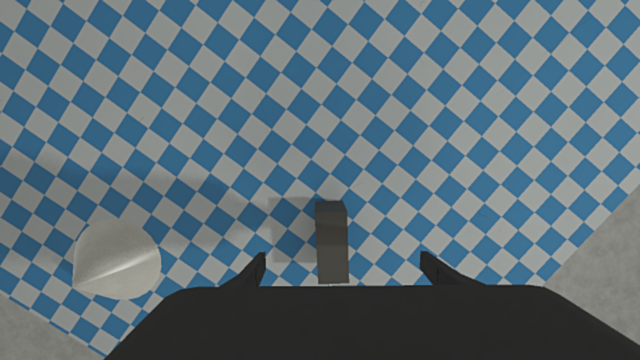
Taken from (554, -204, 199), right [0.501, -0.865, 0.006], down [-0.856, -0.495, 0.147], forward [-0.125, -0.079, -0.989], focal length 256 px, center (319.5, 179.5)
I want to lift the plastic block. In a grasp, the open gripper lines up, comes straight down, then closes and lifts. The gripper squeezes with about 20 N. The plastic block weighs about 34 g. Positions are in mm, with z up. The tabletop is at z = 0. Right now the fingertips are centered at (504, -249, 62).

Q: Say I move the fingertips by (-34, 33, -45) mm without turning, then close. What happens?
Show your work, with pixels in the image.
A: Open fingertips: (218, 249) and (335, 248)
Their height above the table: 17 mm
Way in: a finger hits the plastic block at (337, 250).
Answer: A finger hits the plastic block on the way in.

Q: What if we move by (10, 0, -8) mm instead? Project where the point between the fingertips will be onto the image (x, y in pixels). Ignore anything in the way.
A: (350, 240)

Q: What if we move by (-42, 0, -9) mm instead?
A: (307, 307)

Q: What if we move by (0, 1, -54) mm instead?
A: (334, 227)

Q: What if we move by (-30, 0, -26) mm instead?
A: (317, 278)

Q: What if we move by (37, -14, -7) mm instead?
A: (394, 215)

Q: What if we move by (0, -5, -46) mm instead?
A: (343, 235)

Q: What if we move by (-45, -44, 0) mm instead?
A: (367, 354)

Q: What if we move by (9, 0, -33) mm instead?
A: (345, 227)
